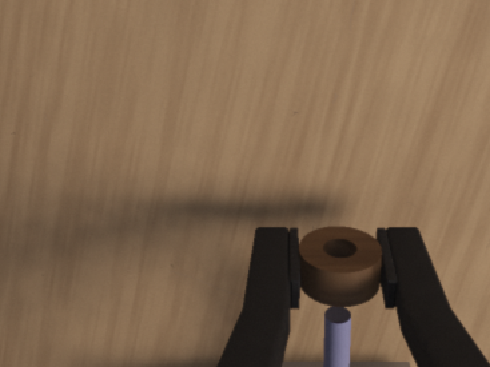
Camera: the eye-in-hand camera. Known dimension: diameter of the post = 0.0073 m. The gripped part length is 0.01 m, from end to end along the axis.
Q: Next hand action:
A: It's lined up and straight, so slide it straight on.
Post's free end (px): [337, 314]
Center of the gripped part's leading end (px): [339, 281]
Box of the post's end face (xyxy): [324, 305, 351, 323]
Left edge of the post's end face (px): [324, 313]
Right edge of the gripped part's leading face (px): [379, 284]
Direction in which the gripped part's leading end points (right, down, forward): [0.00, 0.95, 0.31]
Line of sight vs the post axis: 51.7 degrees
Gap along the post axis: 11 mm
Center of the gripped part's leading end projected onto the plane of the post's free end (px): [337, 314]
